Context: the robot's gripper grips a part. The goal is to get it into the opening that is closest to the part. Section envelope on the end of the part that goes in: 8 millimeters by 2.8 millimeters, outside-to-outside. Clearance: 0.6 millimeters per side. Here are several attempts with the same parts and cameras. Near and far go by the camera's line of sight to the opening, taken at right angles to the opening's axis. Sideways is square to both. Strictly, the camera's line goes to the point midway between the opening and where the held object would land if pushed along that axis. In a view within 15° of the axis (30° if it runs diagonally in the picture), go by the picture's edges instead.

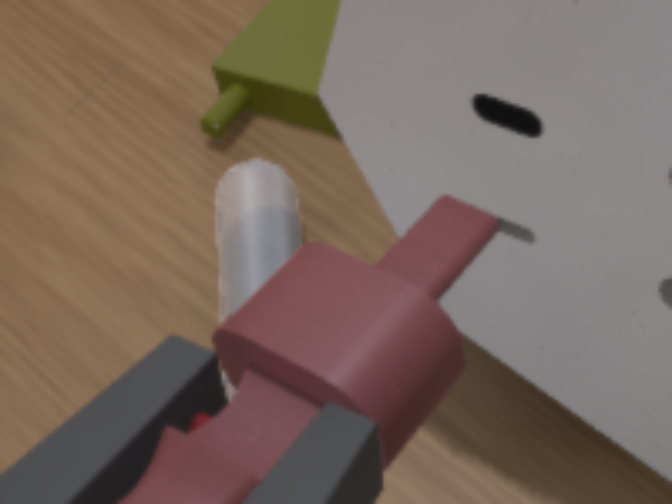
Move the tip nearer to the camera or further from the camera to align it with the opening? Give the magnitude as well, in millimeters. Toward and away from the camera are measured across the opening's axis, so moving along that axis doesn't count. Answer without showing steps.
0 mm
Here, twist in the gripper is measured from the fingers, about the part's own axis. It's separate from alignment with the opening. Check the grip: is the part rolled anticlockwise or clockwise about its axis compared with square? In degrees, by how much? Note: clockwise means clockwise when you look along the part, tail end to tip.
1° anticlockwise
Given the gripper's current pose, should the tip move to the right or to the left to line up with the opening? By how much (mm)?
4 mm left

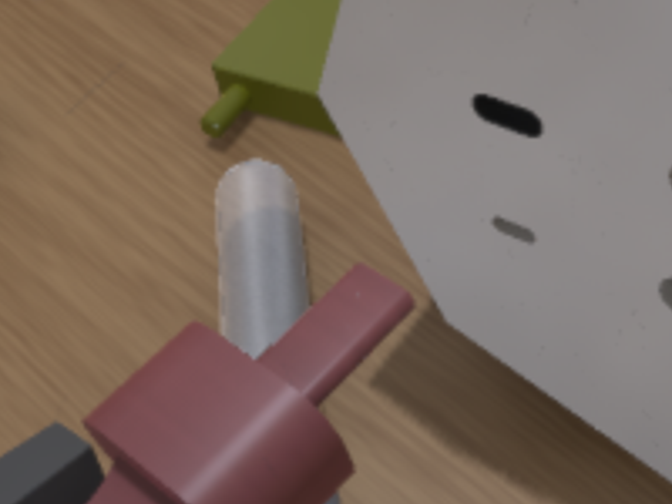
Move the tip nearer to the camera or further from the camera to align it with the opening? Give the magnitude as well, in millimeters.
2 mm further
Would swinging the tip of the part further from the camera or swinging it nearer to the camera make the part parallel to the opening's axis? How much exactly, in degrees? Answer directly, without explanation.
8° further
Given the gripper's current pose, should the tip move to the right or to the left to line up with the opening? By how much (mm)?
2 mm left

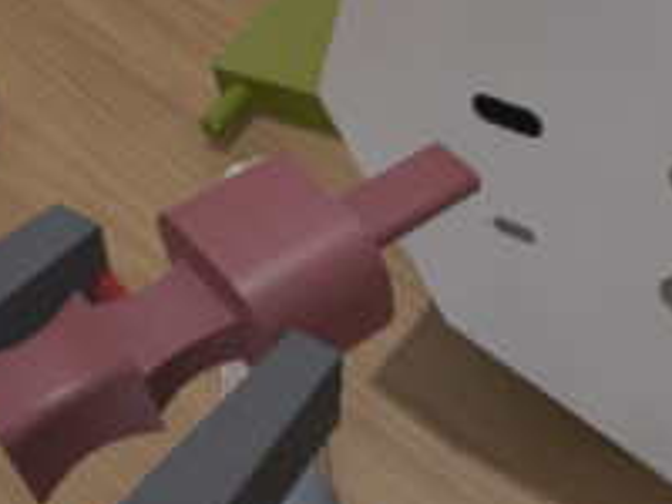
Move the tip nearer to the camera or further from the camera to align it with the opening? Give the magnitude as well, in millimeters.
4 mm further
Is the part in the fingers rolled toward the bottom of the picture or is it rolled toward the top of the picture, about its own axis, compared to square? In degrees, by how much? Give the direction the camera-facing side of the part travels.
6° up

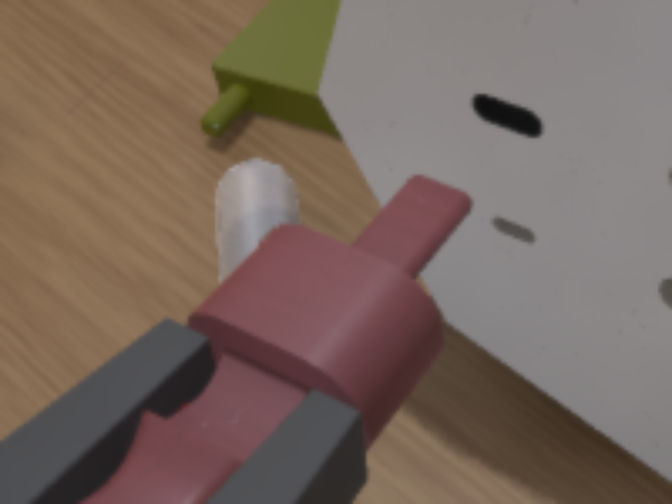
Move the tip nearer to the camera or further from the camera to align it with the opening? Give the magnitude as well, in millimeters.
0 mm
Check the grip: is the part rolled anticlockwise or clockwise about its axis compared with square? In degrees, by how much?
0°
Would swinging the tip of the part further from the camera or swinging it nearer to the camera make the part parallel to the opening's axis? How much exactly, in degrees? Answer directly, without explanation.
0°
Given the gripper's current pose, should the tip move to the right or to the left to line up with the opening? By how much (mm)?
0 mm

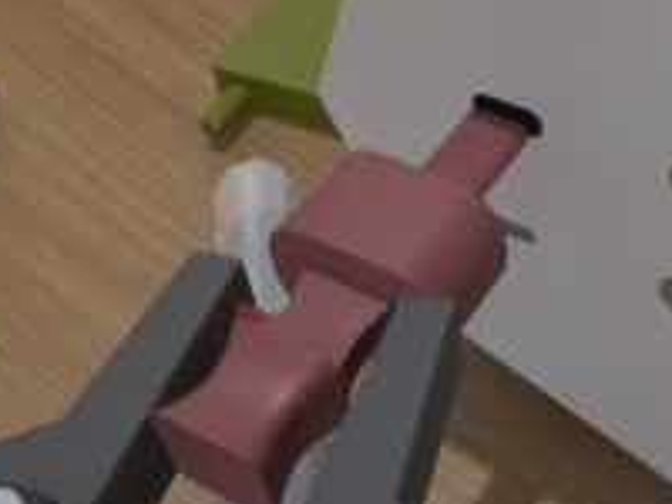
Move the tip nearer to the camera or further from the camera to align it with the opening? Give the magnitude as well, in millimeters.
0 mm
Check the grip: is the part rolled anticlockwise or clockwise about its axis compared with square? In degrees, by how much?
1° clockwise
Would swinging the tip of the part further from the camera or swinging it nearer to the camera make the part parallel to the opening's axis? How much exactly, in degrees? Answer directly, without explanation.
0°
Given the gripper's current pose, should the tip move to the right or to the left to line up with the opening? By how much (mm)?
0 mm
